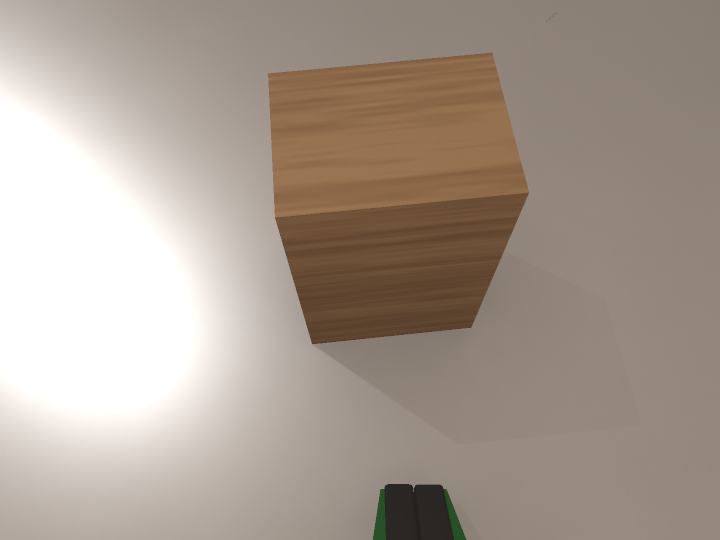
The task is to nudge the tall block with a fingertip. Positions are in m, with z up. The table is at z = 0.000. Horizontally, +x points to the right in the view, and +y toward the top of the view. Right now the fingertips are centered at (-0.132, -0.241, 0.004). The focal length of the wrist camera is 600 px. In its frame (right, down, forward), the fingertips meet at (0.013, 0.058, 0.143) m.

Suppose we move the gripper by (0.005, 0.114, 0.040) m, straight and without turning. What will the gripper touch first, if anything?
The tall block

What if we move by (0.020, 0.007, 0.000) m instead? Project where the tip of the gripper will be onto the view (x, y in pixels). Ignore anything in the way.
(495, 481)

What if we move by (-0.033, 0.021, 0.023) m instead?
(266, 402)

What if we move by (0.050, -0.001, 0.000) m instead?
(622, 513)
